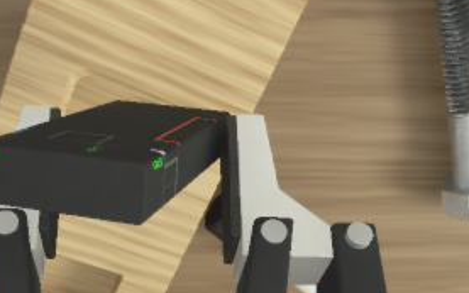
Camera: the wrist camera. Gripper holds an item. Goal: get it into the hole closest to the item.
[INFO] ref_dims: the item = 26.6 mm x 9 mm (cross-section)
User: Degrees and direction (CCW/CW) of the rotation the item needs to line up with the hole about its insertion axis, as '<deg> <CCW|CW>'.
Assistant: 21 CW
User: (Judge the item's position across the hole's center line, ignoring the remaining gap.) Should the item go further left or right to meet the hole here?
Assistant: left
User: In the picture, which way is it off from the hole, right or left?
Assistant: right
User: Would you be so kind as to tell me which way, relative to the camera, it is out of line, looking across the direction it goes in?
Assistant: Toward the camera
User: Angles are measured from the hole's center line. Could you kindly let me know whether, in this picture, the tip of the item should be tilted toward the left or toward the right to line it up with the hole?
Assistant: The tip should be tilted toward the left.
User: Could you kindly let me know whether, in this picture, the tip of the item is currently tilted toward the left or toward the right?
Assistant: The tip is tilted toward the right.
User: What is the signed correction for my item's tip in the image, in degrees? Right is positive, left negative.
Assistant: -19°
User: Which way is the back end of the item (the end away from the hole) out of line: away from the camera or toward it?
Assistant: Toward it
